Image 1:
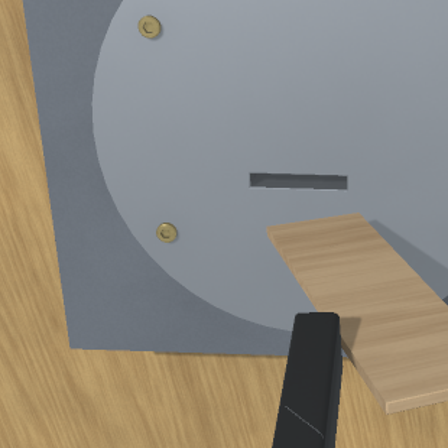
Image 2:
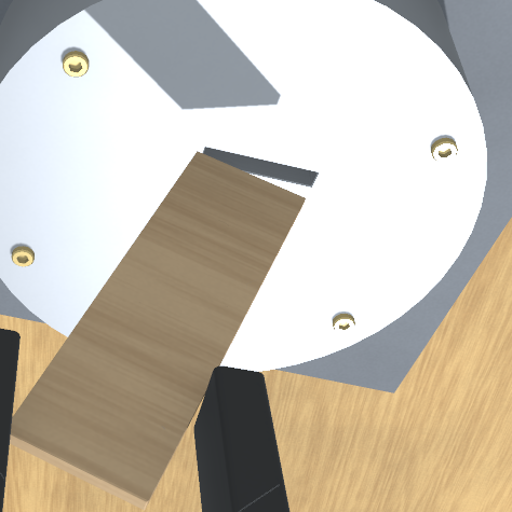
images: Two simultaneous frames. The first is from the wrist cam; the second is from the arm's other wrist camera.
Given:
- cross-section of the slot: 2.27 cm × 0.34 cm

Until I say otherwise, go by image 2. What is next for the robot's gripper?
Tilt the gripped plate's back end 20° to the right and 9° away from the viewer, pivoting on its leading end. Roll it 2° clockwise, as seen from its back end. Move the gripped plate 2 mm to the right and 7 mm away from the viewer. Then push it straight in.

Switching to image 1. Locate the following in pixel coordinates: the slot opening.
(298,181)

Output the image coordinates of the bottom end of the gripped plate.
(313,223)

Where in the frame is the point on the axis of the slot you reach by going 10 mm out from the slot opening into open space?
(293,196)

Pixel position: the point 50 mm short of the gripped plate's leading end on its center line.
(390,319)

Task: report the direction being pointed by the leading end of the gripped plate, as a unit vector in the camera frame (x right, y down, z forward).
[-0.36, -0.38, 0.85]

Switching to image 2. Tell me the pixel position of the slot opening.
(259,167)

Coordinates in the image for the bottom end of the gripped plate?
(249,178)

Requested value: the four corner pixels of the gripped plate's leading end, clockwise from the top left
(197,150), (306,197), (302,207), (194,160)

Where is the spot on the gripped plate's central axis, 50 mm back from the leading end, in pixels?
(148,346)

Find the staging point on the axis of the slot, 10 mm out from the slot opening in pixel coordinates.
(262,200)

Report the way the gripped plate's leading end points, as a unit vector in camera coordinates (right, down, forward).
[0.40, -0.58, 0.71]

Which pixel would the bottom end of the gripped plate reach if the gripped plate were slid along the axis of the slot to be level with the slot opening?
(245,139)

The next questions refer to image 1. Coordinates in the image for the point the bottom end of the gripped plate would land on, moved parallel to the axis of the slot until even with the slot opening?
(318,204)
